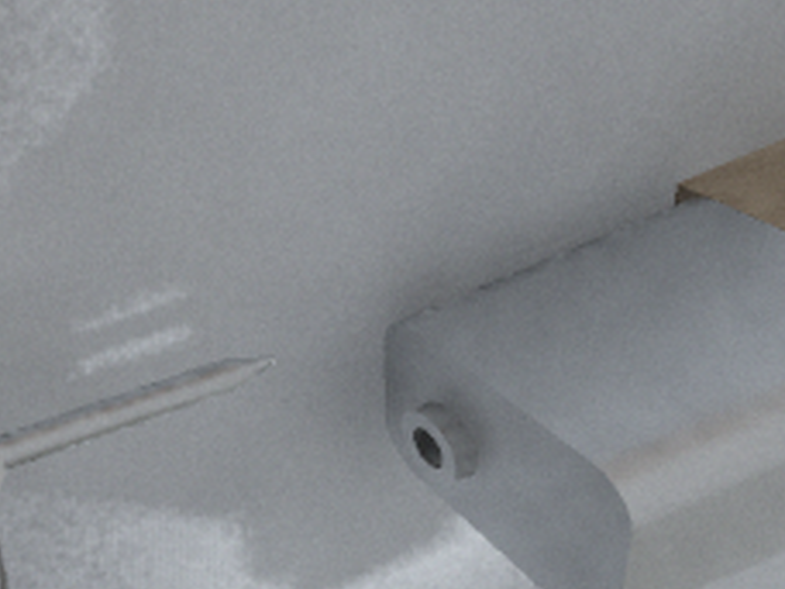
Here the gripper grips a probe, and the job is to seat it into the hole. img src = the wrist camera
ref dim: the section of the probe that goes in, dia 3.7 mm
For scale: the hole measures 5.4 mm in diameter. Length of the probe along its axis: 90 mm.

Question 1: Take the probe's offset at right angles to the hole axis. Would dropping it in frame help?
Yes
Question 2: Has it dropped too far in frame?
No
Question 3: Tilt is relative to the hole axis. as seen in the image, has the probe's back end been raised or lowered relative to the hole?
it's been raised.
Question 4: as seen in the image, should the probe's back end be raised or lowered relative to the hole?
it should be lowered.
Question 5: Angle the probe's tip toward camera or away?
toward
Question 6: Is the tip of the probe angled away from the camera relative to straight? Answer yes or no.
yes
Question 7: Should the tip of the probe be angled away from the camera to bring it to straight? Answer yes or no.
no
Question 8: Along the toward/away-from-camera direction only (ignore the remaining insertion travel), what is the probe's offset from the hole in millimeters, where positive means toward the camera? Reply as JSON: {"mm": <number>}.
{"mm": 18}
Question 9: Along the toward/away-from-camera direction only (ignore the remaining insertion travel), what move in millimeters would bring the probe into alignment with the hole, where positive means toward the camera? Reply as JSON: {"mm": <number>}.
{"mm": -18}
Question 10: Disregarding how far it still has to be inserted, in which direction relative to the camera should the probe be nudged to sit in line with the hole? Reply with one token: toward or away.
away
